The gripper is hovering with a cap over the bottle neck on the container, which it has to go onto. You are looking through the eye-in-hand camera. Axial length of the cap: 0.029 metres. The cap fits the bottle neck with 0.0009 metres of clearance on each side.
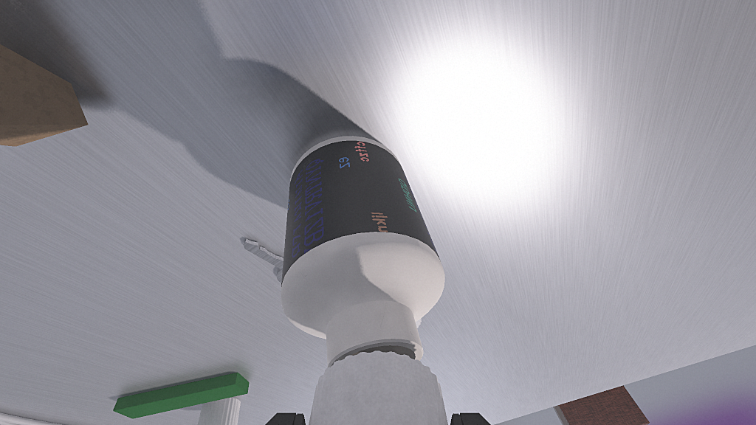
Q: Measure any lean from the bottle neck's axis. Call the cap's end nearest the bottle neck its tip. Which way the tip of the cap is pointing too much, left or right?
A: It points too much to the right.
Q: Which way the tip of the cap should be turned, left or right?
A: It should be turned to the left.
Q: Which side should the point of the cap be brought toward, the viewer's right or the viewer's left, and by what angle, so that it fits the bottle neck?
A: The viewer's left, 8°
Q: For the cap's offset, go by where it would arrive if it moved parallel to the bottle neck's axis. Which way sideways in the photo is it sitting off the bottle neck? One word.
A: left
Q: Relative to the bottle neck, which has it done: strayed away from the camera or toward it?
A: away
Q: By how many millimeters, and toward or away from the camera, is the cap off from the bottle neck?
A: 2.7 mm away from the camera.
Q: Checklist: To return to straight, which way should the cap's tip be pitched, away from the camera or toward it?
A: The tip should be pitched 17° toward the camera.
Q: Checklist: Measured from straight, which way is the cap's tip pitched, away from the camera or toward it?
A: The tip is pitched 17° away from the camera.
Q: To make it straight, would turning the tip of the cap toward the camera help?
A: Yes
